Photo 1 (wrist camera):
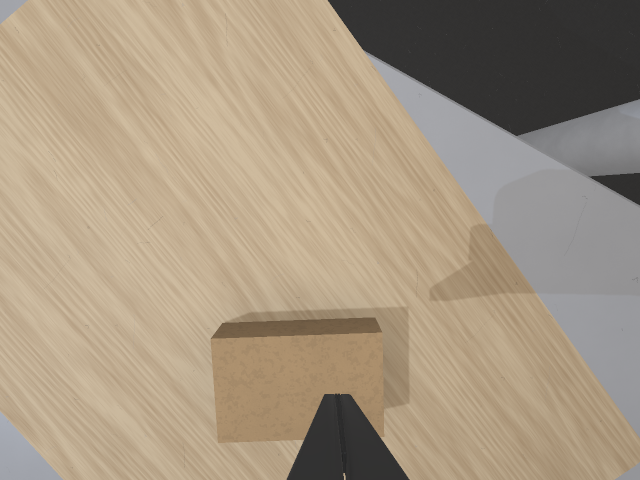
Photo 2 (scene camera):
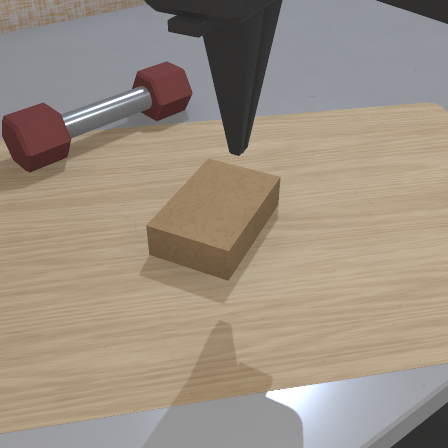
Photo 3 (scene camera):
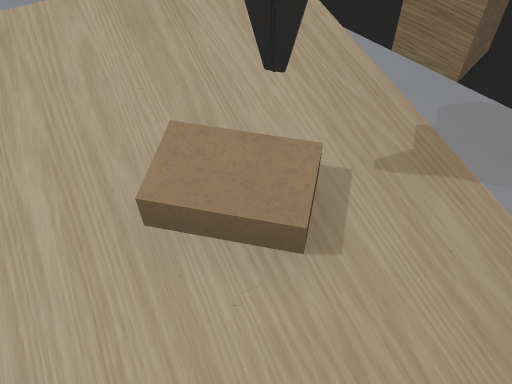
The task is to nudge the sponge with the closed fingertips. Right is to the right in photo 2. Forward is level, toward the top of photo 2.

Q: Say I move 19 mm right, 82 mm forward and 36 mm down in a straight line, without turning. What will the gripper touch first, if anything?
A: Nothing
